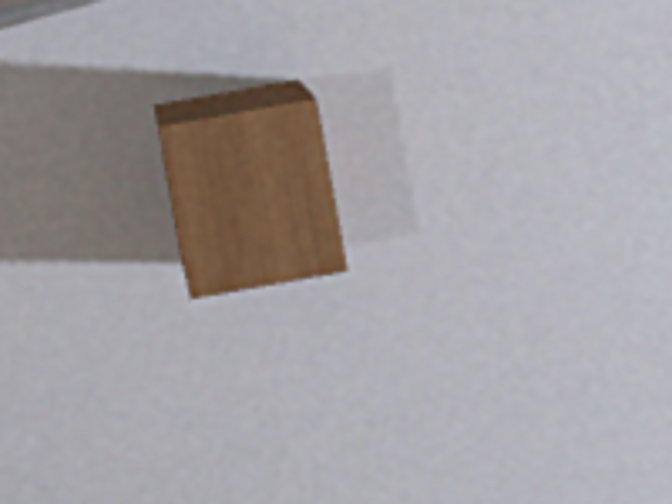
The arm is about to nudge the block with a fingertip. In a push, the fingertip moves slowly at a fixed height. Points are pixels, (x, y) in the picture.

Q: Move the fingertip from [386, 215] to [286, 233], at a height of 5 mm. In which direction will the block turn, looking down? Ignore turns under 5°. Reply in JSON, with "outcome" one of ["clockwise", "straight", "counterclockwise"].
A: {"outcome": "clockwise"}
